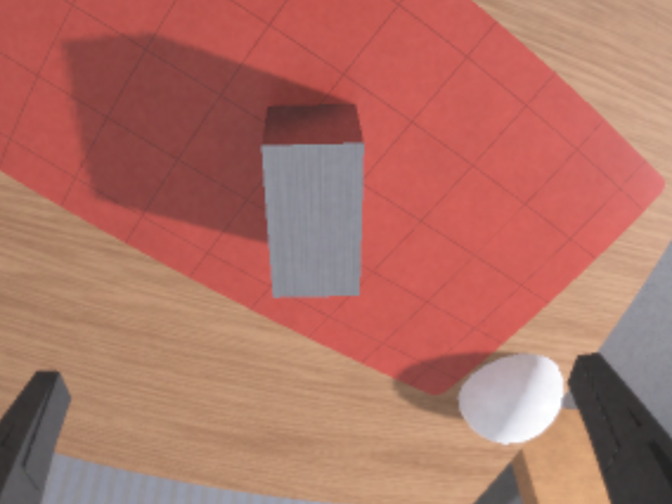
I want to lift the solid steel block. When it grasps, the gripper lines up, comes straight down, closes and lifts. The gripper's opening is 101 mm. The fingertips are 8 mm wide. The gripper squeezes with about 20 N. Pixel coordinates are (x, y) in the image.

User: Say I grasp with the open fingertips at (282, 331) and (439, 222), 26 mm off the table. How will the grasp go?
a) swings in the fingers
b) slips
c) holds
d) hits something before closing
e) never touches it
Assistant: b
